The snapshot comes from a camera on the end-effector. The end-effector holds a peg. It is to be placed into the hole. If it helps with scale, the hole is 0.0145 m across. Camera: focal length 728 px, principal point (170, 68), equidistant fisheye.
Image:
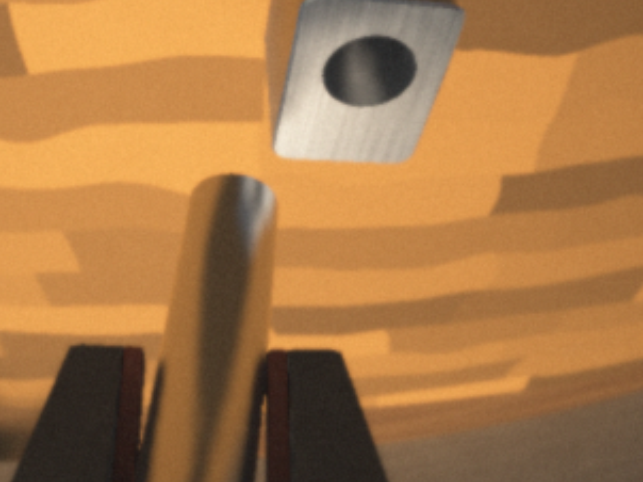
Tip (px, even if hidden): (234, 197)
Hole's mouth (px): (369, 72)
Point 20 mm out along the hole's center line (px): (391, 177)
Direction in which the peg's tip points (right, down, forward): [0.15, -0.57, 0.81]
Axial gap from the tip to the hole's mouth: 13 mm
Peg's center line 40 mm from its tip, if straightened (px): (234, 462)
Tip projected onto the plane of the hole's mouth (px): (233, 132)

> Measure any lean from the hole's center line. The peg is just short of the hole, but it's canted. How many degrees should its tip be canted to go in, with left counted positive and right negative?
+4.5°

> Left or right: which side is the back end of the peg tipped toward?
Left

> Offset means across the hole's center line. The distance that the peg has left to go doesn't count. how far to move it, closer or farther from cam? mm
closer, 10 mm

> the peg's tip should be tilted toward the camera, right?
yes

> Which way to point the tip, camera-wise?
Toward the camera.
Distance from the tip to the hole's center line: 24 mm
